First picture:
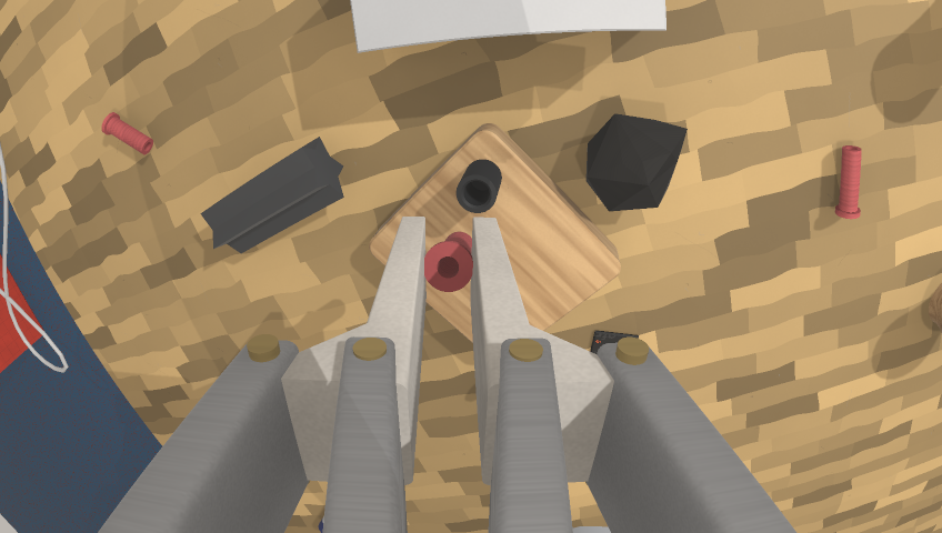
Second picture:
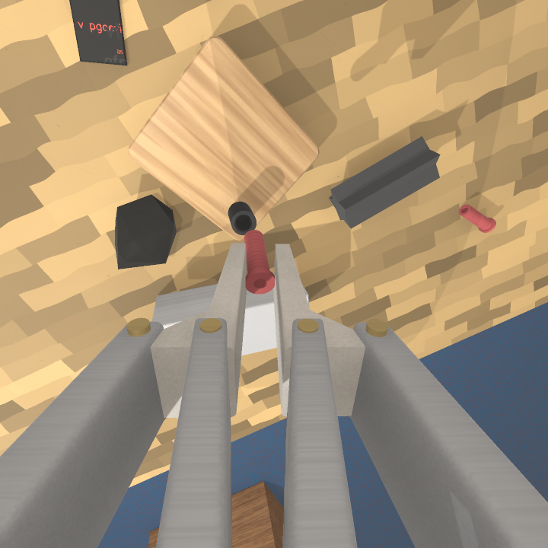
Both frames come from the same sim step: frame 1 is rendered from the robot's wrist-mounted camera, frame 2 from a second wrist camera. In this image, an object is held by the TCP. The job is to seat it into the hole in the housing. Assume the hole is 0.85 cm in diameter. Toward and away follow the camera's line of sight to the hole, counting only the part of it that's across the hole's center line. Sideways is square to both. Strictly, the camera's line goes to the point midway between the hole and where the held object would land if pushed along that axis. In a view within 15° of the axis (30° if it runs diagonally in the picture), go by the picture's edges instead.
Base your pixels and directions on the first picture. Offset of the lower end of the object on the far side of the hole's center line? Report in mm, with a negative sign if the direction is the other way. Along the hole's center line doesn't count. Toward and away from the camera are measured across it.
+4
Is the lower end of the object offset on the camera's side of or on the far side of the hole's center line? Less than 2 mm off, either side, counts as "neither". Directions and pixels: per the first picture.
Far side
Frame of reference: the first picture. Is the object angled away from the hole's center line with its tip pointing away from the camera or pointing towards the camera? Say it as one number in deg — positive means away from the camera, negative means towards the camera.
+16.6
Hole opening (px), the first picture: (476, 194)
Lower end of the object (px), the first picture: (459, 246)
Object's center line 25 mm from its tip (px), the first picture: (449, 265)
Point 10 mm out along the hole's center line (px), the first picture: (471, 205)
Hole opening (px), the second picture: (244, 223)
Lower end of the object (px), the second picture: (253, 237)
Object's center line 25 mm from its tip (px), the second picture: (259, 279)
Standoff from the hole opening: 31 mm
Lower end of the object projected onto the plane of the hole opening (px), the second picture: (244, 215)
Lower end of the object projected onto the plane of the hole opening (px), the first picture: (475, 205)
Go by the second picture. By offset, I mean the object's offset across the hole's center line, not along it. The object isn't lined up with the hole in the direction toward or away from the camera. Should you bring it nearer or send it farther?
Farther
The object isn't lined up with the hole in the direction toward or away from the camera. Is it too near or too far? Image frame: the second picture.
Too near
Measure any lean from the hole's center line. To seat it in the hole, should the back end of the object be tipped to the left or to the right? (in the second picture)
right
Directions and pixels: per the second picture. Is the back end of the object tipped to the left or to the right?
left
